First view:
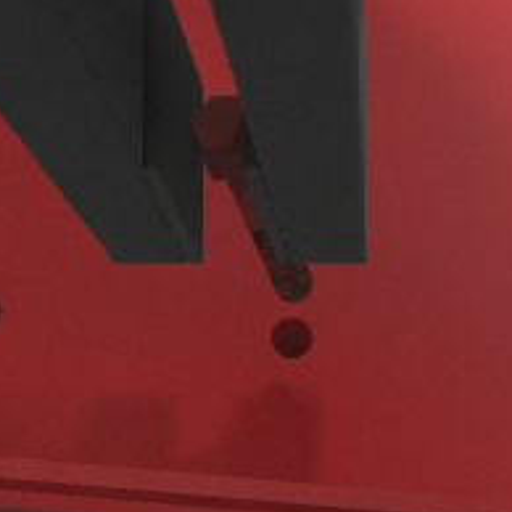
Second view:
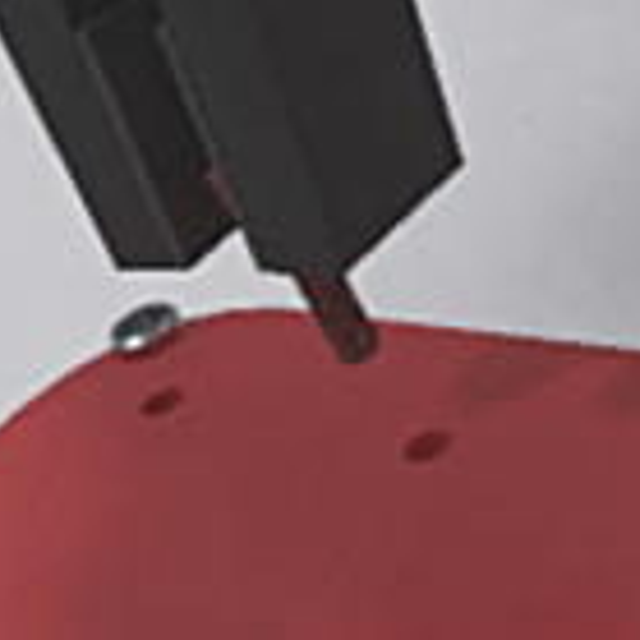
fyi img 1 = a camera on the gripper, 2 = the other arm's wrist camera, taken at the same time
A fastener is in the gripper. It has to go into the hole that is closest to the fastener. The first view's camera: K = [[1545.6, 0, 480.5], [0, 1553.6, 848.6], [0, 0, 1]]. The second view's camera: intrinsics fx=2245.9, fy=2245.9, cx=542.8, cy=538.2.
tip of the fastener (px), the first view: (295, 287)
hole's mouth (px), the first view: (291, 337)
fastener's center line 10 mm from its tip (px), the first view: (256, 197)
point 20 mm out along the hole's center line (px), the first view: (256, 224)
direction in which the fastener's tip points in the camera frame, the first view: [0.16, 0.28, 0.95]
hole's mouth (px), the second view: (427, 445)
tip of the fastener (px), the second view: (359, 347)
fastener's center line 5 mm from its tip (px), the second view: (328, 294)
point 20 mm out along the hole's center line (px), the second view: (306, 175)
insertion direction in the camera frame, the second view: [0.32, 0.76, 0.56]
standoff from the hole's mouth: 8 mm
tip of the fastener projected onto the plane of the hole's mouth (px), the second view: (406, 451)
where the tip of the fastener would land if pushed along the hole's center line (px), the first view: (307, 329)
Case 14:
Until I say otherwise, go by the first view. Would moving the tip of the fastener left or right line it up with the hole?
left
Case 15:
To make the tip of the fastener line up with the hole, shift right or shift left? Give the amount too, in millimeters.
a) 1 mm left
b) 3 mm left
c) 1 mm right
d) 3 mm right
a
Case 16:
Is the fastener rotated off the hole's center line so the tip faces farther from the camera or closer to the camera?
closer
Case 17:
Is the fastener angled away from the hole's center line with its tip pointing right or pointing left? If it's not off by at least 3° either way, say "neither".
right
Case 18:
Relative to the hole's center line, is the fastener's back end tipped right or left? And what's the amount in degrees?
4.7° left
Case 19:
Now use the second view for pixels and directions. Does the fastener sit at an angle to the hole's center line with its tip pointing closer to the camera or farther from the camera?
farther
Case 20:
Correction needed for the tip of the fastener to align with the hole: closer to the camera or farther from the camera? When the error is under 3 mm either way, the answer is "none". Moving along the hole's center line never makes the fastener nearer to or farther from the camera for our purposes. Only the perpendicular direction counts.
none
